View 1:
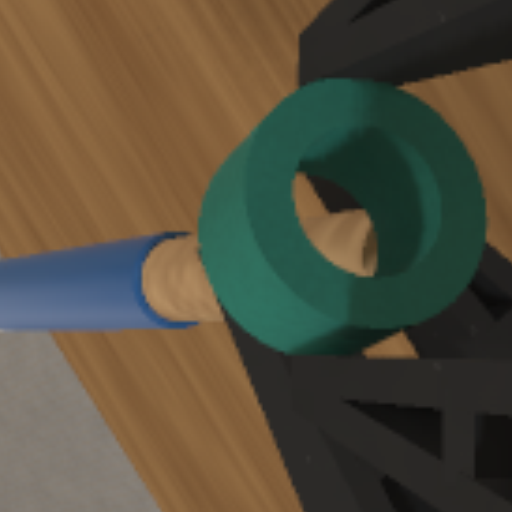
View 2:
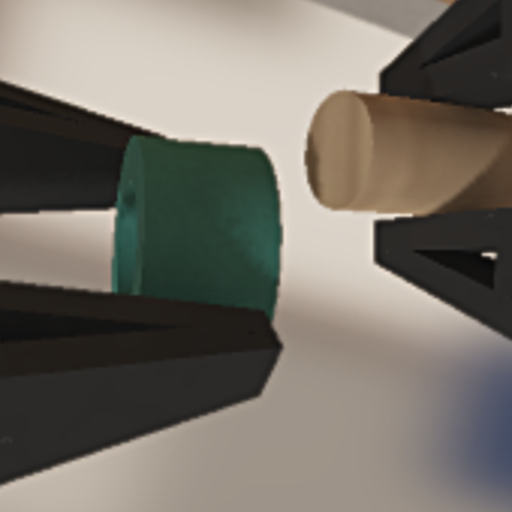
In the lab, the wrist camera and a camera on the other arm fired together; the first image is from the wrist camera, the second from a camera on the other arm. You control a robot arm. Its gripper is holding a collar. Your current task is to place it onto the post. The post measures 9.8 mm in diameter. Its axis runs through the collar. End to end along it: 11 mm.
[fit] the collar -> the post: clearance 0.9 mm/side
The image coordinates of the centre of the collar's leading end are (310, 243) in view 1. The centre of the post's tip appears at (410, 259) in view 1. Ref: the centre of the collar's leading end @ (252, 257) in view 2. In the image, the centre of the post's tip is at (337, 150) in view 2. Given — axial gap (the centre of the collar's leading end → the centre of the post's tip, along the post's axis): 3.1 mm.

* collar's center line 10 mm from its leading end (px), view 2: (135, 250)
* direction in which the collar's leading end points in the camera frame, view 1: [-0.28, 0.23, 0.93]
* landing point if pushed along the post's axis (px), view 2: (283, 258)

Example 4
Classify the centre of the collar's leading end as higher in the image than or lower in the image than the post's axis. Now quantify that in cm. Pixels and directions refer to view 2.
lower, 0.94 cm

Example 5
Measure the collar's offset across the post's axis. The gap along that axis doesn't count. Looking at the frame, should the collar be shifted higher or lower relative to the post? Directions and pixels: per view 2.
Higher
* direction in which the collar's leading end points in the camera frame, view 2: [0.96, 0.05, 0.29]

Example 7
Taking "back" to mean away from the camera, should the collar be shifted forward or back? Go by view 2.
forward
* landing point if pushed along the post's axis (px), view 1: (290, 245)
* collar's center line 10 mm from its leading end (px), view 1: (364, 203)
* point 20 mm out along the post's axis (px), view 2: (104, 126)

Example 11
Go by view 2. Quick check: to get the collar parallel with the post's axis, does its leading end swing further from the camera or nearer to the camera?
further

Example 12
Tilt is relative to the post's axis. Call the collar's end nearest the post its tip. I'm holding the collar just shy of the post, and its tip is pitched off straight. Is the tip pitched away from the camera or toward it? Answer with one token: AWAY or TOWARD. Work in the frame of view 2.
TOWARD

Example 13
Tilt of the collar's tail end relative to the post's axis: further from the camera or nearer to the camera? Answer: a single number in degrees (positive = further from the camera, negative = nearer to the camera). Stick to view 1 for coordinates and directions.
-7
